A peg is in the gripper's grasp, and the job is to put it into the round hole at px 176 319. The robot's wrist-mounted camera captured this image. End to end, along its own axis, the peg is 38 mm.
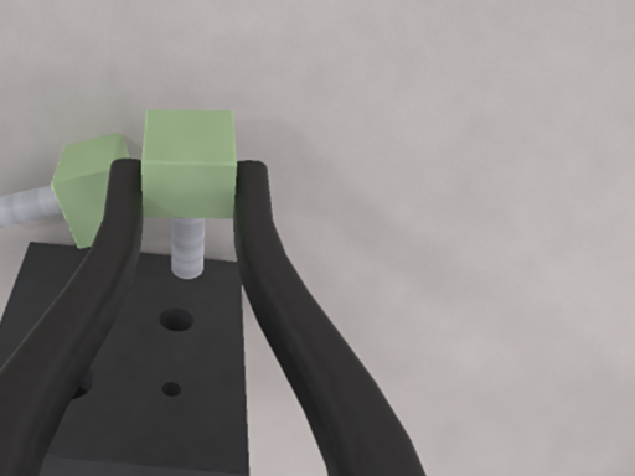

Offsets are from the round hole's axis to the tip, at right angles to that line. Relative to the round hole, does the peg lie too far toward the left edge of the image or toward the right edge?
It lies too far toward the right edge.
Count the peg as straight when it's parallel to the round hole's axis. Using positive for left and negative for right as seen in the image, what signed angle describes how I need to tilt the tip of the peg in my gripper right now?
4.1°
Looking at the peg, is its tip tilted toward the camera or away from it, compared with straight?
away
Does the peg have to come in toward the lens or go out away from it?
in
